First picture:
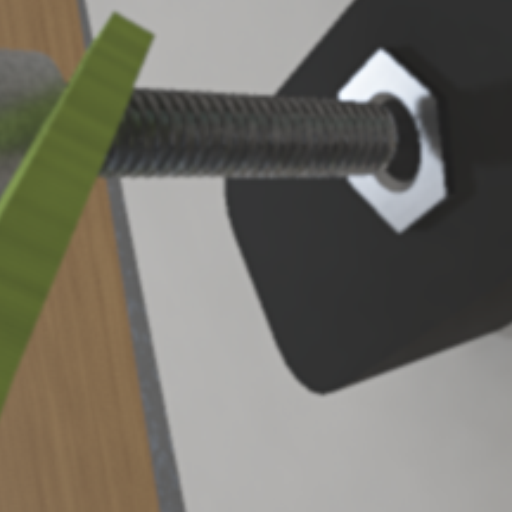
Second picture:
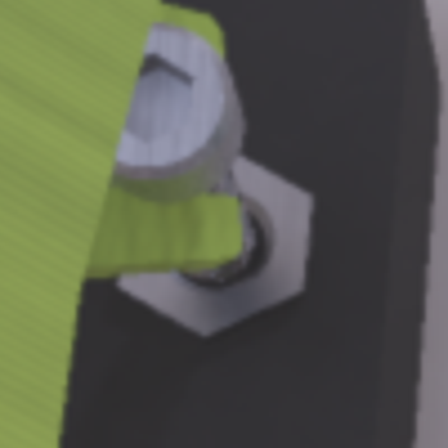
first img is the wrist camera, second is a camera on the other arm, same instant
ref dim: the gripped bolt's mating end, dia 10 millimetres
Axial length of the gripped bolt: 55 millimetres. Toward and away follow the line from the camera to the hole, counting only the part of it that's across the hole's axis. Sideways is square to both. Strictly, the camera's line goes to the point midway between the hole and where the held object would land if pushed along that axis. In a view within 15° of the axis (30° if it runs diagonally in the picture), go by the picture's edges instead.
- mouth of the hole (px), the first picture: (389, 142)
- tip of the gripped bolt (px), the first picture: (372, 138)
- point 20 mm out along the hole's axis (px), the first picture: (255, 169)
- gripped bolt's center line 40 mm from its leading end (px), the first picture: (79, 131)
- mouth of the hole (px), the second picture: (216, 240)
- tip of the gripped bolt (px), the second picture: (211, 241)
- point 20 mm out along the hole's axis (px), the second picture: (182, 160)
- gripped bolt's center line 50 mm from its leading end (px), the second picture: (156, 112)
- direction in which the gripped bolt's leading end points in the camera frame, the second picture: [-0.12, 0.20, 0.97]
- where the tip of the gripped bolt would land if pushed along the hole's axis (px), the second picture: (217, 255)
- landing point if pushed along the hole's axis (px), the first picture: (395, 134)
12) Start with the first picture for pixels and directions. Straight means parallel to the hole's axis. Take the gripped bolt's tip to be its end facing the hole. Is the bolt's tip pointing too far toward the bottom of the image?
Yes
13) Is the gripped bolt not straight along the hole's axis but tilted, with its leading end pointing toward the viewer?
no
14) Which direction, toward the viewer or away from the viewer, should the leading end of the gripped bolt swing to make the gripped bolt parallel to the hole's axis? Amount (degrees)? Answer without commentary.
toward, 9°
